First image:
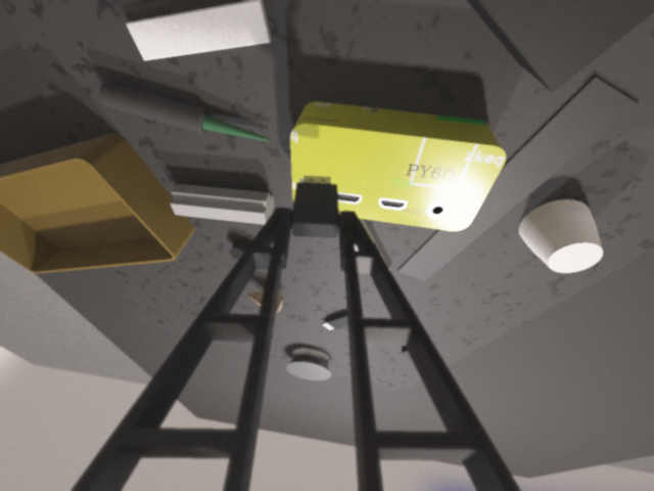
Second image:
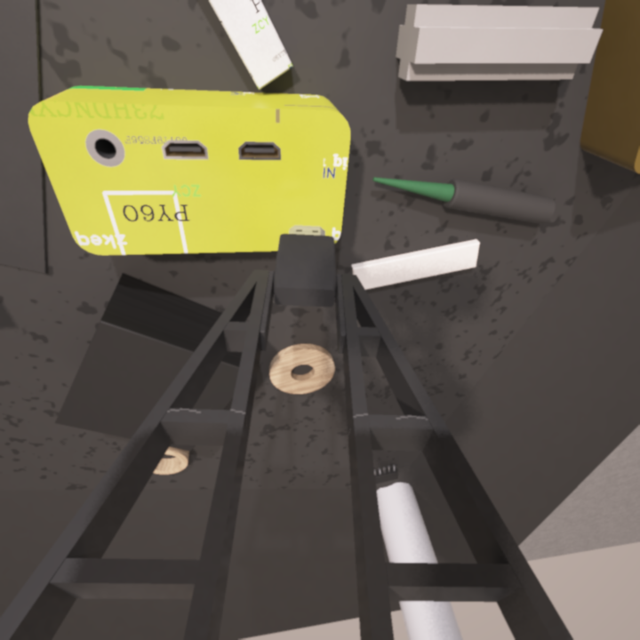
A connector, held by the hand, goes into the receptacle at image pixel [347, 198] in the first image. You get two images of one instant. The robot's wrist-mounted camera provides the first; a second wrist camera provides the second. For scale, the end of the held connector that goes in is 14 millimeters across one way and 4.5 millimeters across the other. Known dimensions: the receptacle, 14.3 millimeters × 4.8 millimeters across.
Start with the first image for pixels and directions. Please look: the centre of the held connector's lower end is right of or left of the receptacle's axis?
left
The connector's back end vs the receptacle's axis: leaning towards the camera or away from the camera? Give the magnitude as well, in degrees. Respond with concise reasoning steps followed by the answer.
If it were straight, the connector would be seen about 34° from end-on
It's seen about 30° from end-on
Its back end leans 34 - 30 = 4° towards the camera, so its leading end points away from the camera
So: 4 degrees towards
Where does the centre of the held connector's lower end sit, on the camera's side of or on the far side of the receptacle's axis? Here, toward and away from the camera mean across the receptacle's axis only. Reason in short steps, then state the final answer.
The first image: leading end at [317, 179], receptacle at [347, 198]
The second image: leading end at [307, 230], receptacle at [259, 151]
Let g be the gap along the axis, d the offset away from the first image's camera, and s the offset to the right in the first image
s ≈ -19.1 mm
In the first image it looks -7.2 mm out along the axis: 0.59 g + 0.8 d + 0.07 s = -7.2
In the second image it looks 28.9 mm out along the axis: 0.27 g - 0.95 d - 0.15 s = 28.9
Solving: g = 19.6 mm, d = -21.8 mm
So: camera's side
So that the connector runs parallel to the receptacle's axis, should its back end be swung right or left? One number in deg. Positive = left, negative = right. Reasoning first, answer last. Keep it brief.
Leading end at [317, 179]
30 mm back along its center line: [315, 214]
If it were straight, that would be at [305, 216]
The difference has a component of 9.3 px right
At about 2.27 px/mm, that's 9.3 / 2.27 = 4.1 mm
Its back end leans asin(4.1 / 30) = 8° that way, so its leading end points left
So: 8
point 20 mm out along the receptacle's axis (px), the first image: [344, 219]
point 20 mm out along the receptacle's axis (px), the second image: [261, 168]
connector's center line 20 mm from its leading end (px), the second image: [306, 259]
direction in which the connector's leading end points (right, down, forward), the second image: [0.00, -0.68, 0.73]
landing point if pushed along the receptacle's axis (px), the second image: [301, 209]
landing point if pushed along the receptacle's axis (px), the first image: [323, 160]
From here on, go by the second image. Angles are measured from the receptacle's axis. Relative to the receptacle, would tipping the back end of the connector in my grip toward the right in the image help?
Yes
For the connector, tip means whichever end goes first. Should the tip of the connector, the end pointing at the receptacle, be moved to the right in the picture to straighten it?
No
